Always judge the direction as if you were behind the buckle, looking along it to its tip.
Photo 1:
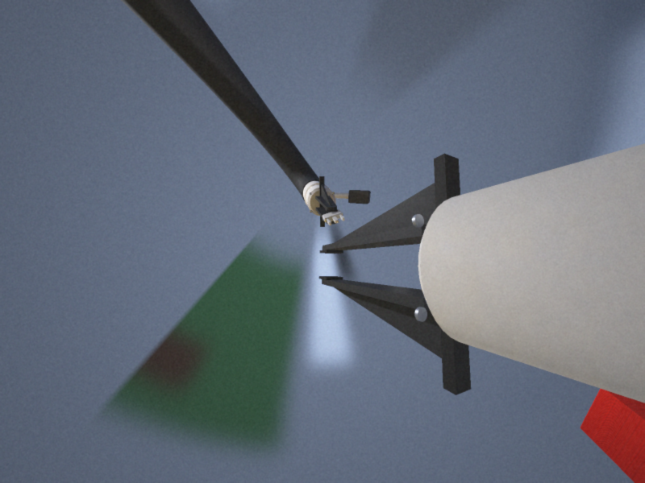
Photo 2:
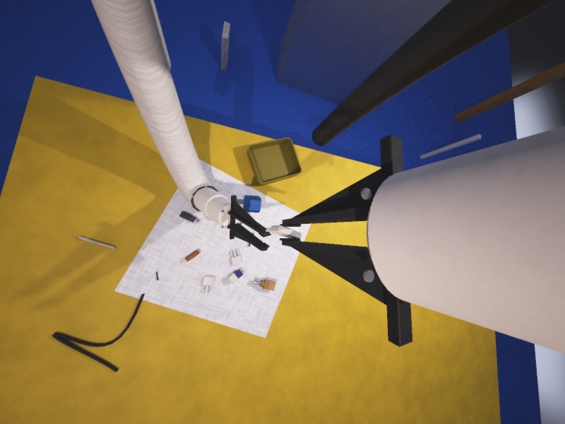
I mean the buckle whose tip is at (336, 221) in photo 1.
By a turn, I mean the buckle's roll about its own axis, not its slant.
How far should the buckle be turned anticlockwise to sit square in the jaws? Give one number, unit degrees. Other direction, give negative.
17

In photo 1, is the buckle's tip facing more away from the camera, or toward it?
toward
